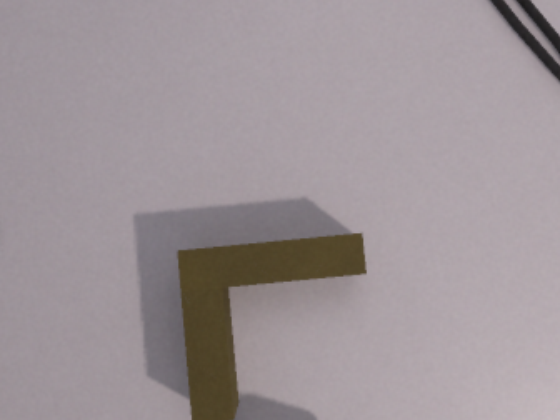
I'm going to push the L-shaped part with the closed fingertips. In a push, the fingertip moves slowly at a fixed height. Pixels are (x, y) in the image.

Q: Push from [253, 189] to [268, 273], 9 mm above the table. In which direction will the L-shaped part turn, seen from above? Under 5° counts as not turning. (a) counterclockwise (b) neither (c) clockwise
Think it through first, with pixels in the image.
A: In the image, it goes mostly down.
The center of mass is at [247, 297].
The push's line passes right of the center of mass.
Pushing down, right of the center of mass, turns it clockwise.
Answer: c
